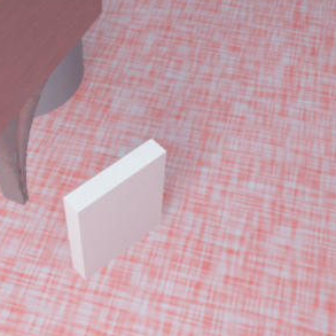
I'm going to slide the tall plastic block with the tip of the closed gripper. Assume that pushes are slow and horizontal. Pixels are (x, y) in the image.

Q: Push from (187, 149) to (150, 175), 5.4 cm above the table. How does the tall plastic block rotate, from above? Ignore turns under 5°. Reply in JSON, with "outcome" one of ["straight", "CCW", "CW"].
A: {"outcome": "straight"}
